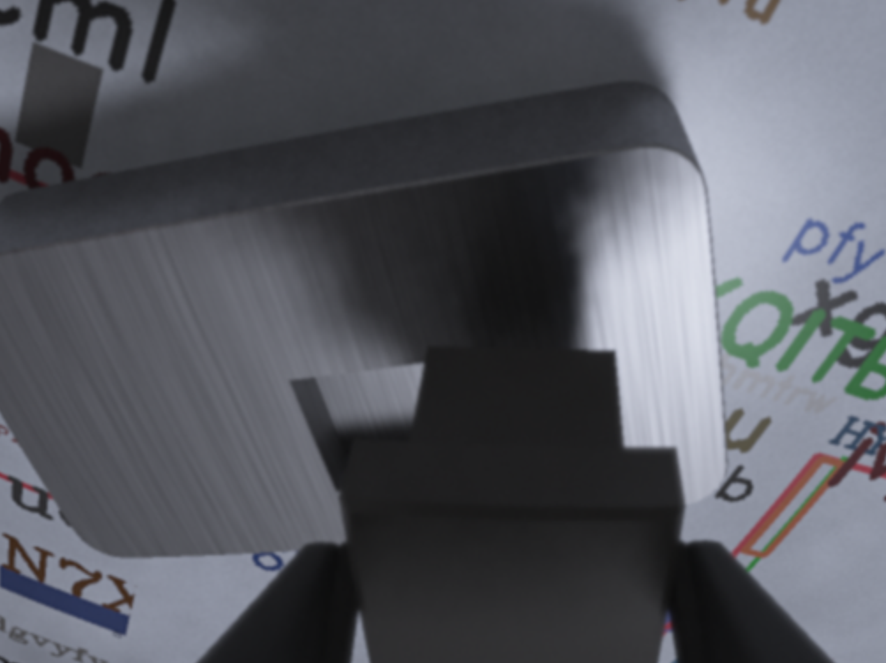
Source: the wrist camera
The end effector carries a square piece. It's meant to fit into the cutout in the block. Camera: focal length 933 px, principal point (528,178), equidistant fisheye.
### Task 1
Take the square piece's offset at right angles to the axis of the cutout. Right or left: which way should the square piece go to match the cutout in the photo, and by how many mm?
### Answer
Left, 18.4 mm
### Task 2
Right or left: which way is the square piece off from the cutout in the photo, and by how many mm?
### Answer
Right, 18.4 mm
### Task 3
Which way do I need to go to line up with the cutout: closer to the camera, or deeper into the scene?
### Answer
Deeper into the scene.
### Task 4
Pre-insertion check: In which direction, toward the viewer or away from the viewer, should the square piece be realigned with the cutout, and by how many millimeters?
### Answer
Away from the viewer, 14.0 mm
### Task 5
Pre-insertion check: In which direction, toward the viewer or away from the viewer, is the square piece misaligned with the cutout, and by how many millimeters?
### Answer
Toward the viewer, 14.0 mm
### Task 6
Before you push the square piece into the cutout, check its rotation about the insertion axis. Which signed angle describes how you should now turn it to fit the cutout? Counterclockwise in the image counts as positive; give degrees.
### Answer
+10°
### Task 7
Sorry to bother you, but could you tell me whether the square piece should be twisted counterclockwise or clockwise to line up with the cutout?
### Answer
Counterclockwise
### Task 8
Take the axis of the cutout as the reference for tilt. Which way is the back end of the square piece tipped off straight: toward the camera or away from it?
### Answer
The back end is tipped toward the camera.
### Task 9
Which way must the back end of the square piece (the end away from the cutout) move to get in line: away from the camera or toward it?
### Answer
Away from the camera
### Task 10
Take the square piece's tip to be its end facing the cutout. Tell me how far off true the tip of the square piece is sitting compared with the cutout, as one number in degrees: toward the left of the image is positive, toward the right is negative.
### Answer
-3°
